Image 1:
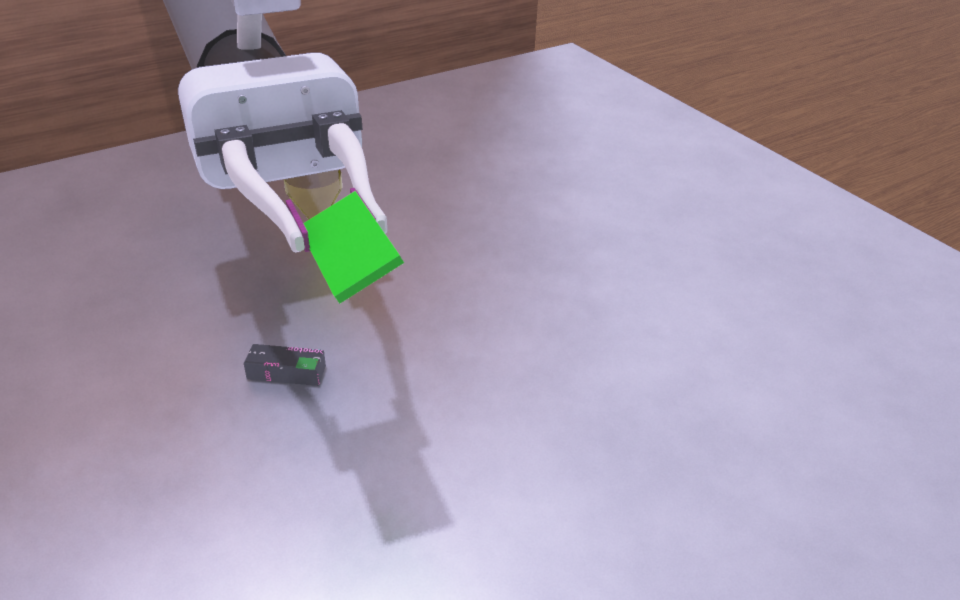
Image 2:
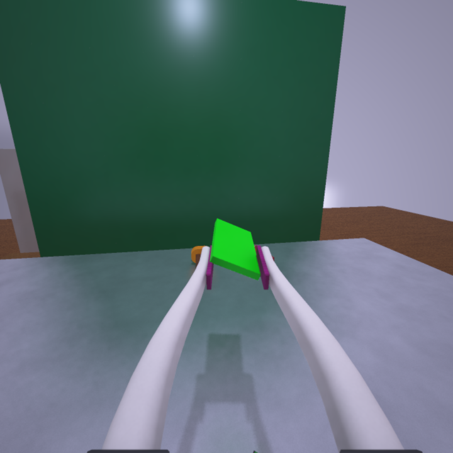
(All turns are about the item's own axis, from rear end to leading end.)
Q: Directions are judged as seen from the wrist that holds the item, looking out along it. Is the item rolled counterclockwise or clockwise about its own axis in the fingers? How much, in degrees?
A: clockwise, 23.7°
